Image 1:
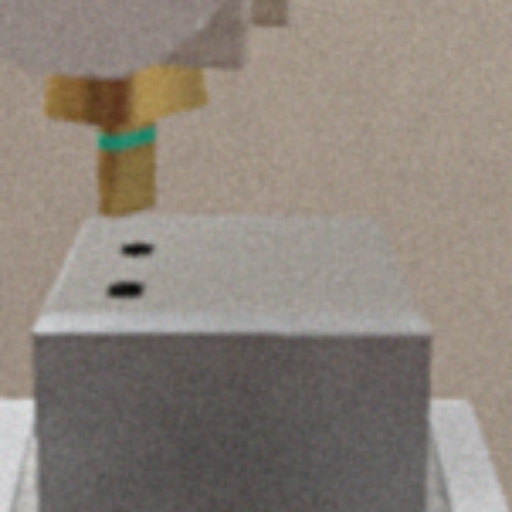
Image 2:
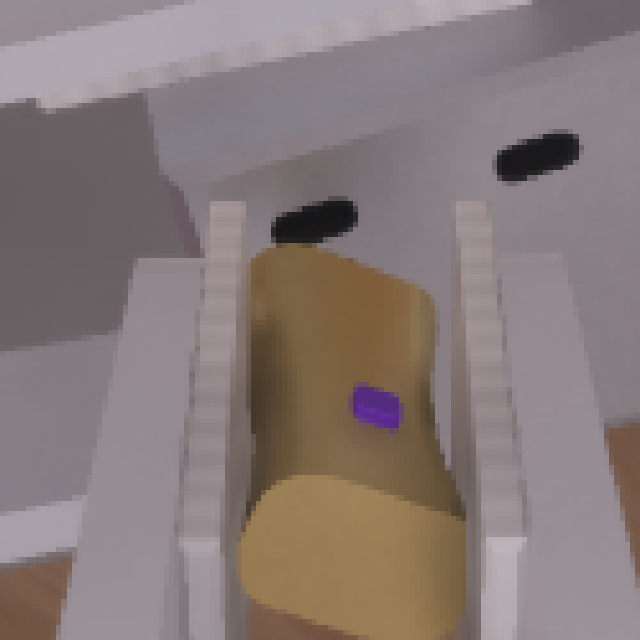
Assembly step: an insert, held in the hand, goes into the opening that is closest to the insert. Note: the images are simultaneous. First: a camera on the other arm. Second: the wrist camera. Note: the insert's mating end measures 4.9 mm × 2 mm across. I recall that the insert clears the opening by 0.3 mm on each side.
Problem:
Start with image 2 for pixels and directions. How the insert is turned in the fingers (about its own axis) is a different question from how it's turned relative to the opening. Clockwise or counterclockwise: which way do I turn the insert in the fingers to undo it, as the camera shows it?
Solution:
counterclockwise

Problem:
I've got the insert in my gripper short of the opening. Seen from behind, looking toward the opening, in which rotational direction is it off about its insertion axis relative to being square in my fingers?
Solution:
Clockwise

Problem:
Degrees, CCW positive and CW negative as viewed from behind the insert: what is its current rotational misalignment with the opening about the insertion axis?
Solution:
-37°

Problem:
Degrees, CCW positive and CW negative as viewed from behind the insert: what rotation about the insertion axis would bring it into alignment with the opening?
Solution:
37°

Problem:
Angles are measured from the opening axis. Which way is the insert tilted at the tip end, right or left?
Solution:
Right

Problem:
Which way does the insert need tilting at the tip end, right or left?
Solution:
Left

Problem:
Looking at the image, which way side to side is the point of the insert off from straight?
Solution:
Right
